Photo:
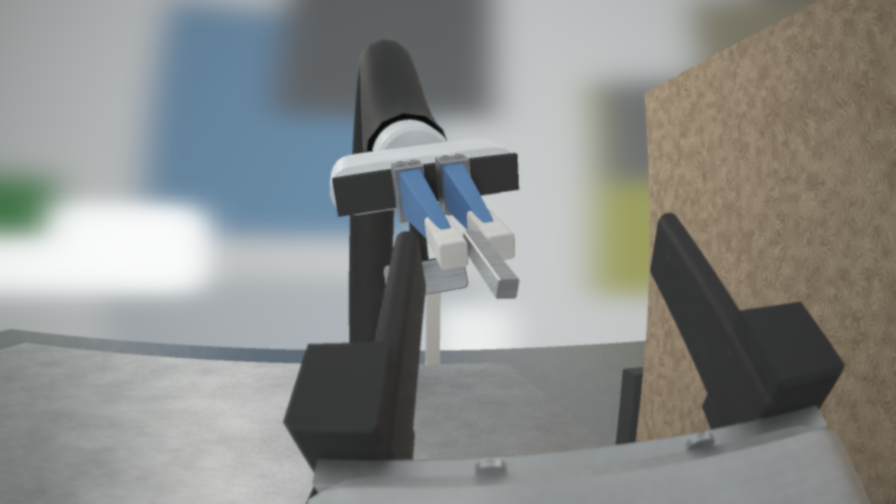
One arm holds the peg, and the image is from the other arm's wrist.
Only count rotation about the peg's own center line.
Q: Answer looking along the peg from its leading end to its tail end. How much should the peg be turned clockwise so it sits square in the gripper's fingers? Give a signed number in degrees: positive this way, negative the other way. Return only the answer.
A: -11
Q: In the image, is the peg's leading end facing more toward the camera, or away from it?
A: toward
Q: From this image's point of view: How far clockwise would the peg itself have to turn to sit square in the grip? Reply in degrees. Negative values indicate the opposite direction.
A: -11
